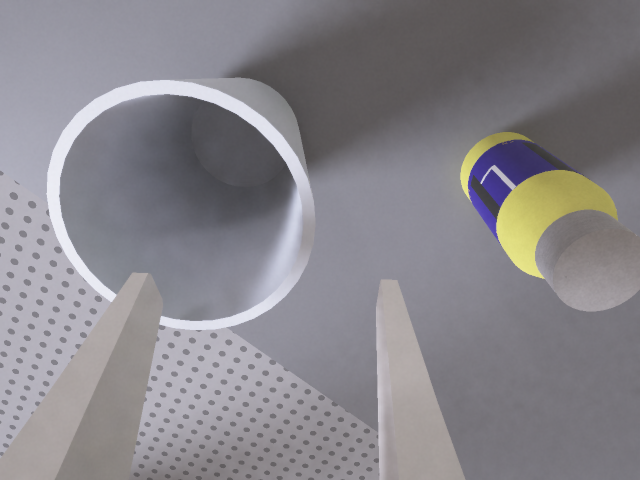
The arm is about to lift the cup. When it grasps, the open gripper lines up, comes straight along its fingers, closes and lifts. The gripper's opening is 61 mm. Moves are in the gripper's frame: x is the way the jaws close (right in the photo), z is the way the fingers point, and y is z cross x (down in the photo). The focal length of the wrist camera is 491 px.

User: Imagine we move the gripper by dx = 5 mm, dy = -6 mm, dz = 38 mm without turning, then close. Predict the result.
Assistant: It's held firmly, and lifts cleanly.
